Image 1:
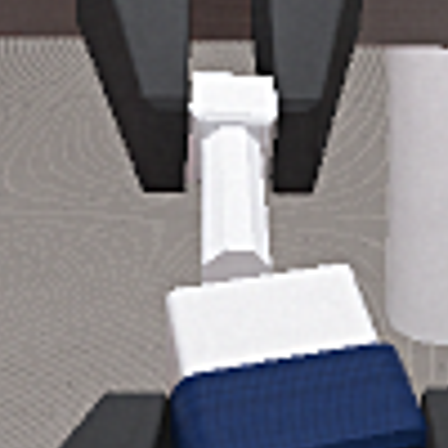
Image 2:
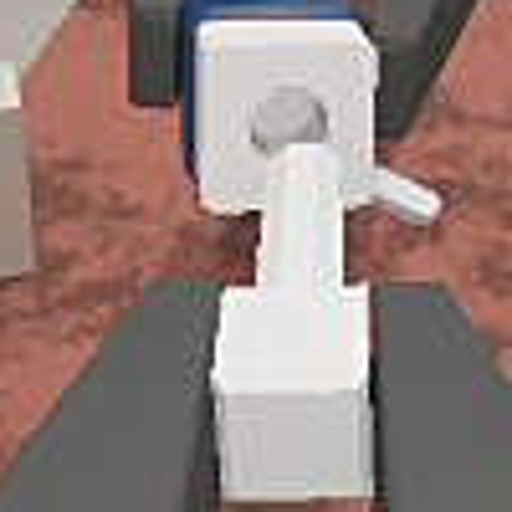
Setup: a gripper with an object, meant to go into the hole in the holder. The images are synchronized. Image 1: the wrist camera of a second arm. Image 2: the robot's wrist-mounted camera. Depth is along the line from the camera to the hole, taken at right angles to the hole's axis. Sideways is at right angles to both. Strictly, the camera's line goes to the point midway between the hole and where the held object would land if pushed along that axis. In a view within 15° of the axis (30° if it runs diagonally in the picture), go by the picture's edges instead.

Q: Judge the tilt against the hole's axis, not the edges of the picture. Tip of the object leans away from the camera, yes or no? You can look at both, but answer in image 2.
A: No

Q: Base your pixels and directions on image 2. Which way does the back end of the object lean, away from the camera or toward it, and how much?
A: Away from the camera, 4 degrees.

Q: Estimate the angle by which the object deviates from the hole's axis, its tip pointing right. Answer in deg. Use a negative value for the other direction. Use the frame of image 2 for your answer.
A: 13

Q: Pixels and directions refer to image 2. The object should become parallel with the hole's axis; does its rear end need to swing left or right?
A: Right

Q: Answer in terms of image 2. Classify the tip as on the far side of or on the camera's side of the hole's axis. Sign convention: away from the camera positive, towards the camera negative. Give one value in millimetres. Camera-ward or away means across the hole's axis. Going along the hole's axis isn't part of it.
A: 2

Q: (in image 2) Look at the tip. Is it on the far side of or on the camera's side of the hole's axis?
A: Far side
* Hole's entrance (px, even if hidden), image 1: (257, 339)
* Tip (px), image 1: (236, 277)
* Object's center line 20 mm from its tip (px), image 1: (232, 186)
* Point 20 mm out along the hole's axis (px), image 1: (223, 218)
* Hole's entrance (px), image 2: (289, 127)
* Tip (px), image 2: (305, 175)
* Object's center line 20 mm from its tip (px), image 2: (300, 280)
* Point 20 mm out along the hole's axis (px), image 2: (317, 190)
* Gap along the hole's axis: 11 mm
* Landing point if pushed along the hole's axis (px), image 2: (290, 140)
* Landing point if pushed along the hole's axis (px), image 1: (255, 349)
